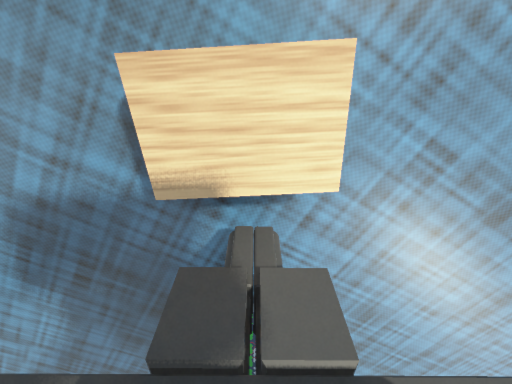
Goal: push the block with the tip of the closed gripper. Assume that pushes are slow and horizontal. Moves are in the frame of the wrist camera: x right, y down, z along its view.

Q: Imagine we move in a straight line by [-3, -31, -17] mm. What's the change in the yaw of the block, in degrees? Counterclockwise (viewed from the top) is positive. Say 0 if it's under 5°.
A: 0

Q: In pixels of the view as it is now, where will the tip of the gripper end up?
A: [244, 162]

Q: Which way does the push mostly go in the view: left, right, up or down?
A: up

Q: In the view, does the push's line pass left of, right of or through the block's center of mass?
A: Through it
